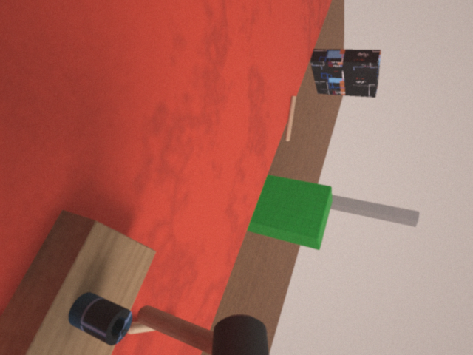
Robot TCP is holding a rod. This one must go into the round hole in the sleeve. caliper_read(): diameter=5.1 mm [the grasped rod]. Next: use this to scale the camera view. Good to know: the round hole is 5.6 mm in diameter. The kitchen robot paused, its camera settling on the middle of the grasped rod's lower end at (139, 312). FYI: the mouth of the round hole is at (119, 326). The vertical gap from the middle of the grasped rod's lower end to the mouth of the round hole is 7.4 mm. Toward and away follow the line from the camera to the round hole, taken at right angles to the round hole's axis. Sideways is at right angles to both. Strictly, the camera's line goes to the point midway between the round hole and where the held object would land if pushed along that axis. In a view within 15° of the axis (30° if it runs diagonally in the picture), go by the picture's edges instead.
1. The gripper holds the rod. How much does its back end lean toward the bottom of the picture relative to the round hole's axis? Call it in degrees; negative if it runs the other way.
-1
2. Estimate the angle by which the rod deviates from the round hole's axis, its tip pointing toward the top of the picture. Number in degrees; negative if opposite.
-1
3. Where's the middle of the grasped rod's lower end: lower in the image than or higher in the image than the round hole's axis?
higher
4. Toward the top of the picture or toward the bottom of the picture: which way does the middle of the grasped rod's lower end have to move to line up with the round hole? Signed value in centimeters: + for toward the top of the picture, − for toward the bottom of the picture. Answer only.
-0.56
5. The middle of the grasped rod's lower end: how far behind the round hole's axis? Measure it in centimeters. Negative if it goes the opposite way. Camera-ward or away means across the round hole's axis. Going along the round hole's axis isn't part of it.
-0.56
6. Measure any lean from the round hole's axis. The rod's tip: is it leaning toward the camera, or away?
toward
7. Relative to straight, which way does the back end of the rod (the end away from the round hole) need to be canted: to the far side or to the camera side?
Camera side
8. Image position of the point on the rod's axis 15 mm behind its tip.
(184, 331)
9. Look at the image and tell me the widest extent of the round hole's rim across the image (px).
21 px
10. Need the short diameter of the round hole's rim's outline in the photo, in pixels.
10 px
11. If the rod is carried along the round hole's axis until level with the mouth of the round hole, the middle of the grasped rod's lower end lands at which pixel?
(120, 303)
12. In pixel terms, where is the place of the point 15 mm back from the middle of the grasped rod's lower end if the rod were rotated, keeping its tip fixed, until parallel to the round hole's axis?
(182, 331)
